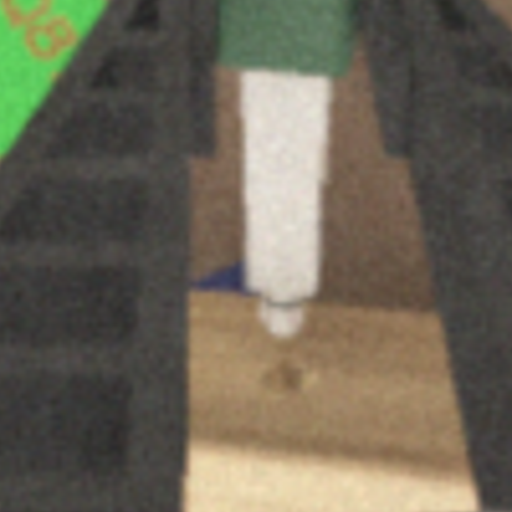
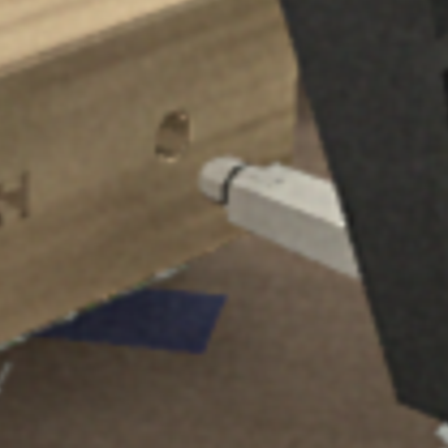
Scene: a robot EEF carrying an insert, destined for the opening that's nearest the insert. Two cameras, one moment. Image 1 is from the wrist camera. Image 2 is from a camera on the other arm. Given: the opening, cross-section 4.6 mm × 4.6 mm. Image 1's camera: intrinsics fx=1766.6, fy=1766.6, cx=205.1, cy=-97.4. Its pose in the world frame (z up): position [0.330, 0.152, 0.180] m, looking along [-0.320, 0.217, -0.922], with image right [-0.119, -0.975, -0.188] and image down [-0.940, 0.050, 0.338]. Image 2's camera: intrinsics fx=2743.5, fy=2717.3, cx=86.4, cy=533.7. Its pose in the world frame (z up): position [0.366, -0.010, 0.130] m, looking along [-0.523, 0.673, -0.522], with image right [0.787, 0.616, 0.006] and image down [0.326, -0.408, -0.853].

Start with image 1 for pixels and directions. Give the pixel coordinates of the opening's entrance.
(289, 376)

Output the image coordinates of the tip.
(283, 325)

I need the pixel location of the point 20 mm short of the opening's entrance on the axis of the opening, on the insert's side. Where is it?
(292, 206)

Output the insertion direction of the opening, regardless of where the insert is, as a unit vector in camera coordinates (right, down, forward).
[0.00, 0.94, 0.34]

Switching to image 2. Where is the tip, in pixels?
(211, 176)

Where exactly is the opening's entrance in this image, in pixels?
(173, 136)

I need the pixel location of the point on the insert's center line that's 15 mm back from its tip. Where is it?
(331, 223)

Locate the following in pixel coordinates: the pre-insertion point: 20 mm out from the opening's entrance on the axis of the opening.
(334, 198)

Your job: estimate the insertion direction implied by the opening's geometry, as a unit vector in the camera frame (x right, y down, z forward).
[-0.71, -0.37, 0.60]

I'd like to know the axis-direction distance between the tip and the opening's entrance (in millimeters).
3.9 mm

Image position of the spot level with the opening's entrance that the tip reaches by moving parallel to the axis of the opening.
(181, 164)

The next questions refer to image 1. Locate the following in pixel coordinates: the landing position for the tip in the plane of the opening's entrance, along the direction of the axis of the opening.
(282, 357)

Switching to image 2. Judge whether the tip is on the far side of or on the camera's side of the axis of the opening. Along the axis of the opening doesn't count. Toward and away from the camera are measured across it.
far side

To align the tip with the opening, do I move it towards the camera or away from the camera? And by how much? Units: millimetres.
towards, 2.7 mm

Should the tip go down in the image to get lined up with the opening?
no

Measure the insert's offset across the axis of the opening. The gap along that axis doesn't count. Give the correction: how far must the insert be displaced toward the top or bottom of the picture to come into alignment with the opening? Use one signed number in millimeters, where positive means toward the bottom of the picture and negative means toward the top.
-2.2 mm
